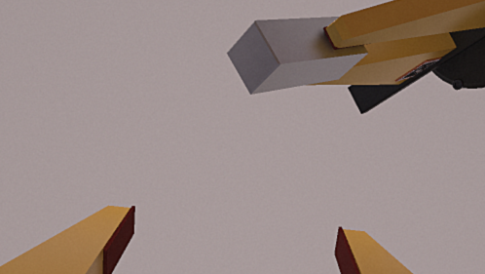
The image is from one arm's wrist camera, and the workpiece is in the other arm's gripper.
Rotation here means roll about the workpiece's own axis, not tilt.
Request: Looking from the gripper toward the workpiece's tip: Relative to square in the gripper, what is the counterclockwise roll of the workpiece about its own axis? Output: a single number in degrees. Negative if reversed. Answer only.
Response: -5
